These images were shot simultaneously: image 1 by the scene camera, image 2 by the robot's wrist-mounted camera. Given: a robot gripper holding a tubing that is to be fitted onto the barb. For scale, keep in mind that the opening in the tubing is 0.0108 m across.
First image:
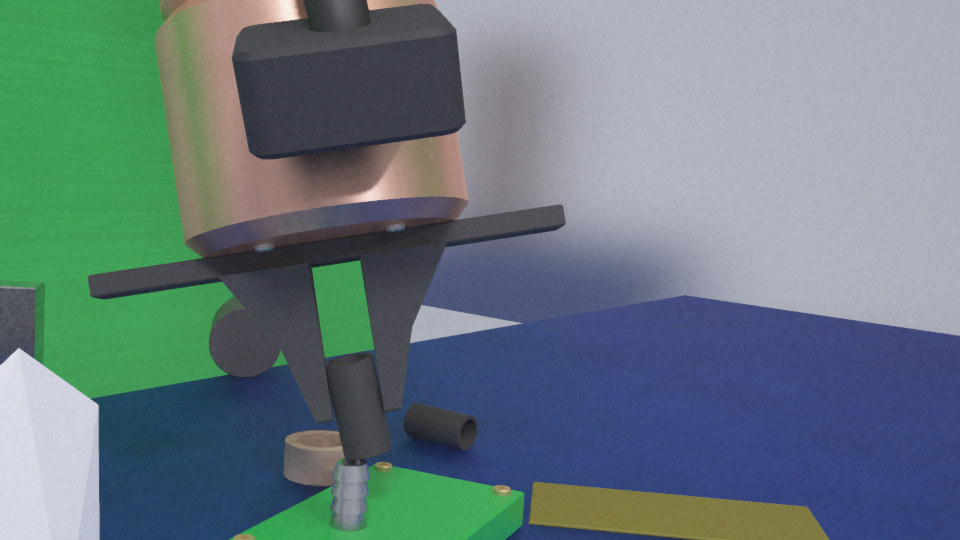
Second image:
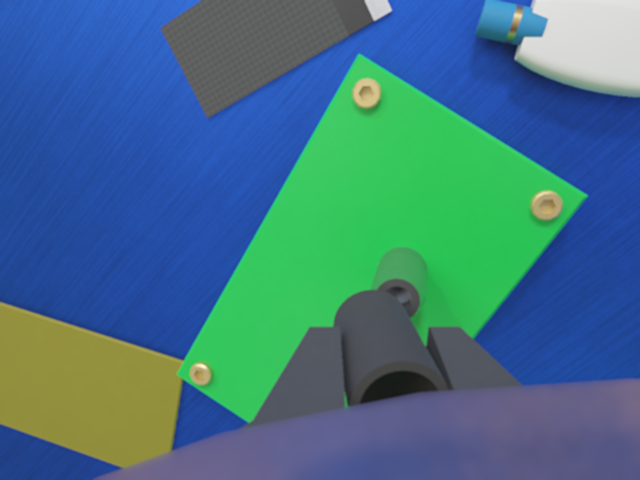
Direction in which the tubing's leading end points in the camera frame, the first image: [0.19, 0.97, 0.15]
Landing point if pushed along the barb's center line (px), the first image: (367, 457)
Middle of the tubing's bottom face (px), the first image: (368, 451)

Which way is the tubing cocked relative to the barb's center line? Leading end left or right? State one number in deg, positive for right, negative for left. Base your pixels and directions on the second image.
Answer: -15

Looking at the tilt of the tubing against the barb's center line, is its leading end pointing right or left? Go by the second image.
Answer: Left
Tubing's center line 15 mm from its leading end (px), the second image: (385, 365)
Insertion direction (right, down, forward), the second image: [0.21, -0.25, 0.95]
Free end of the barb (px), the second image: (397, 300)
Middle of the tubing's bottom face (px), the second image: (370, 324)
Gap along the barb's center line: 1.8 mm
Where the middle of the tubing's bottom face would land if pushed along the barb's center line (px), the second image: (371, 320)
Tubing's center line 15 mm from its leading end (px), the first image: (357, 399)

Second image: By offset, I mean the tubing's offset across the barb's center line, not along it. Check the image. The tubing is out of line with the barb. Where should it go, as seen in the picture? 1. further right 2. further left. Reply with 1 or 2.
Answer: 1

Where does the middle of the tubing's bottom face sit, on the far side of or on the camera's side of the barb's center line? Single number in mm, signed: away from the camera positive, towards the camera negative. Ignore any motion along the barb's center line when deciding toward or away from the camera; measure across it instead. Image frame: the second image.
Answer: 5.0

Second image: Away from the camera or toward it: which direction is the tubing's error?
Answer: Away from the camera.
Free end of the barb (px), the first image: (351, 462)
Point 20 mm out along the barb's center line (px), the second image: (388, 350)
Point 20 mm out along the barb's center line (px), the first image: (355, 389)

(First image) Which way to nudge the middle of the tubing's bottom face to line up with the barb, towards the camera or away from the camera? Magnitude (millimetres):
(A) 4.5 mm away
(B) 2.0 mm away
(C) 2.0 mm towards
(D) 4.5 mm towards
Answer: D

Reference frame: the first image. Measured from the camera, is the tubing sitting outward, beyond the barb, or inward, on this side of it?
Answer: Outward

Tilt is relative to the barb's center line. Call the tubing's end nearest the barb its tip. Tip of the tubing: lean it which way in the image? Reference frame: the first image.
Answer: Left

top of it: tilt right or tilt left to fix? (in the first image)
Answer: right
